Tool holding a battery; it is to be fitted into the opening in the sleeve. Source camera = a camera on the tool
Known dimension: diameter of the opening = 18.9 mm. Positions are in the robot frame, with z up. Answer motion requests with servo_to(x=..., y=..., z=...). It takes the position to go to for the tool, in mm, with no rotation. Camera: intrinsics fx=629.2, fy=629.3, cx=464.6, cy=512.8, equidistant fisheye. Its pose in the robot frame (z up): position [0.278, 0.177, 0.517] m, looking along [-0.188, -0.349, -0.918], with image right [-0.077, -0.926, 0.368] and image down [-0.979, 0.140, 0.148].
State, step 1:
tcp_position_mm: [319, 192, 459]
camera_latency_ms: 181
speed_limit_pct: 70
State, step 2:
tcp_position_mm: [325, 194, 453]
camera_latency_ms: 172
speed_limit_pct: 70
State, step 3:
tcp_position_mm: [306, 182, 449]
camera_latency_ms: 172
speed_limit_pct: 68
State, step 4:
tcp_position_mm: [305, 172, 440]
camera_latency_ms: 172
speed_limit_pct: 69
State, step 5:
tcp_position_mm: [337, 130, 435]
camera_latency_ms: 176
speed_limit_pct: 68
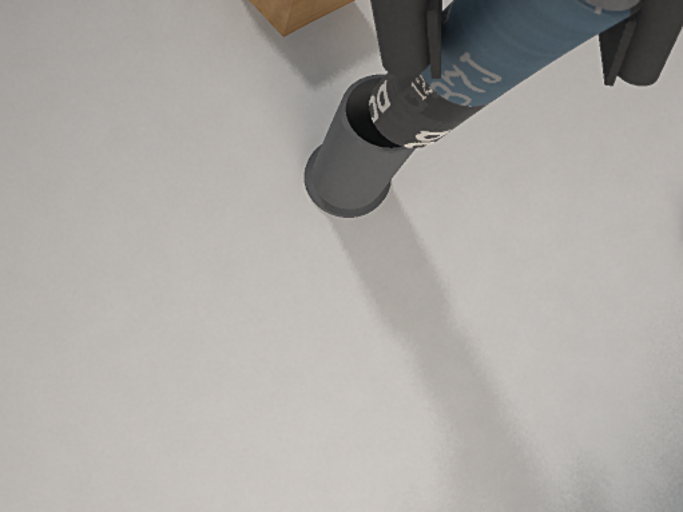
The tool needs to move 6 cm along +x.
servo_to(x=397, y=130, z=435)

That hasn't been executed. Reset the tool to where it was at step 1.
servo_to(x=319, y=192, z=459)
